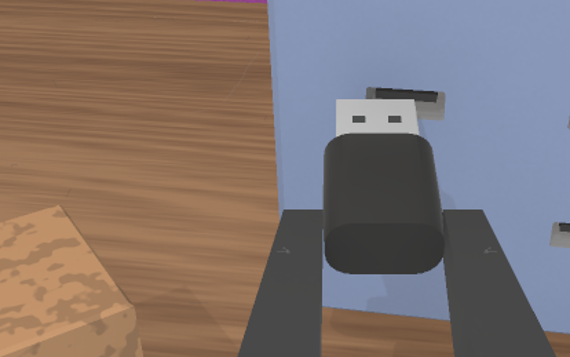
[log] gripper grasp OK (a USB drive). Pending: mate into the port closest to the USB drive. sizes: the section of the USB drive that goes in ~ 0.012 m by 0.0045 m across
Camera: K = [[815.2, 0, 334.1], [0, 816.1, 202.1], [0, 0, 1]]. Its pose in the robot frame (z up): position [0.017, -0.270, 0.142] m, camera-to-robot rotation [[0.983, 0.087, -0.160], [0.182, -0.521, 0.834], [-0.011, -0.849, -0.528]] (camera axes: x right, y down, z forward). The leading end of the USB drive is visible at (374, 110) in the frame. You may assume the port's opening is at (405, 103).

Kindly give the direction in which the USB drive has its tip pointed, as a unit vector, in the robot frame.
[-0.18, 0.97, 0.14]

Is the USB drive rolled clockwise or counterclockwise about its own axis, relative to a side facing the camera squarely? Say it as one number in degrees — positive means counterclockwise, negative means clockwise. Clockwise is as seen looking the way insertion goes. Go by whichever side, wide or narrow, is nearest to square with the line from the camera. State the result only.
-5

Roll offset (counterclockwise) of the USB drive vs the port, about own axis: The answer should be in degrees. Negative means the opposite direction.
-1

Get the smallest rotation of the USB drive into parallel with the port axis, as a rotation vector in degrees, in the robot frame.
[-8, 0, -10]

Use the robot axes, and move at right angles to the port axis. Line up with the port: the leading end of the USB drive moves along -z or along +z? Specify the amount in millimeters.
-z, 0.2 mm

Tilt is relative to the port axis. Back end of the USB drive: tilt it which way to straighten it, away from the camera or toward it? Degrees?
Toward the camera, 5°

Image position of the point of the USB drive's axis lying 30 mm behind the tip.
(383, 242)

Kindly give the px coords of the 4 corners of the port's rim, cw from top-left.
(365, 86), (445, 92), (443, 120), (365, 115)

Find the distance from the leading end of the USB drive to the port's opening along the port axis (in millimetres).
3.5 mm

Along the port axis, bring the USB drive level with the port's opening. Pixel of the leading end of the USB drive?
(377, 101)

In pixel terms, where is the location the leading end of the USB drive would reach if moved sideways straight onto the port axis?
(402, 113)

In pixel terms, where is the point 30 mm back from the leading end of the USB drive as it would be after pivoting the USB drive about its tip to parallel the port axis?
(340, 214)
